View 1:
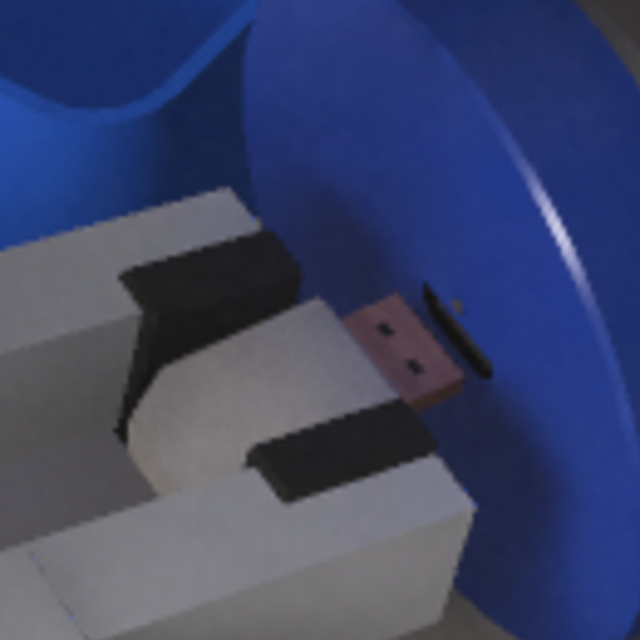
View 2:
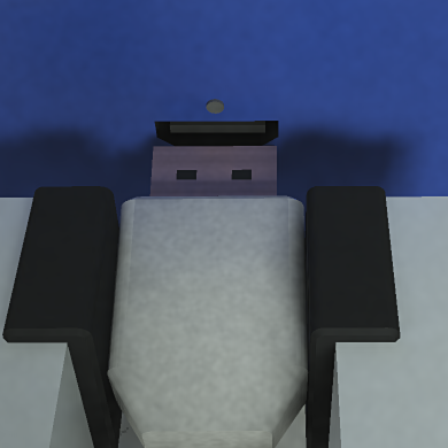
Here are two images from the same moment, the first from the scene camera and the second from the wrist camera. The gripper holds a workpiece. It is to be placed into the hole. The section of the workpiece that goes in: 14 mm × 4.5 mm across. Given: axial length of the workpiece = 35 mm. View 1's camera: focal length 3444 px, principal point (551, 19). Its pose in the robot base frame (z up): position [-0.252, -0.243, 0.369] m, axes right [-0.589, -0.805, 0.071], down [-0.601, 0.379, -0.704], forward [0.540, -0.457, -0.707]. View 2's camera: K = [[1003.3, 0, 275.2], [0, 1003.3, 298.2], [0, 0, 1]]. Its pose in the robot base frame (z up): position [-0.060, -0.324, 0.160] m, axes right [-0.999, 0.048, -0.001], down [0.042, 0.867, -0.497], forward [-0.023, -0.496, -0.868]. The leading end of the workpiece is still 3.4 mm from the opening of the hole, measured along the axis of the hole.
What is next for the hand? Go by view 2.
It's lined up and straight, so slide it straight in.
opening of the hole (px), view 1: (456, 335)
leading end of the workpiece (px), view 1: (431, 345)
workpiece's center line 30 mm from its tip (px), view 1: (199, 454)
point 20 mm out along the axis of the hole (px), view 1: (304, 405)
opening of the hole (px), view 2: (217, 134)
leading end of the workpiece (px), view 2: (216, 156)
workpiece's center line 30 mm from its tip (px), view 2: (209, 394)
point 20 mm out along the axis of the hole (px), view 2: (212, 280)
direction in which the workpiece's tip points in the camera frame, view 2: [-0.01, -0.87, 0.50]
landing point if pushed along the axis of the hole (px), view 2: (216, 133)
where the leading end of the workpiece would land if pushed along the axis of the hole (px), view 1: (456, 334)
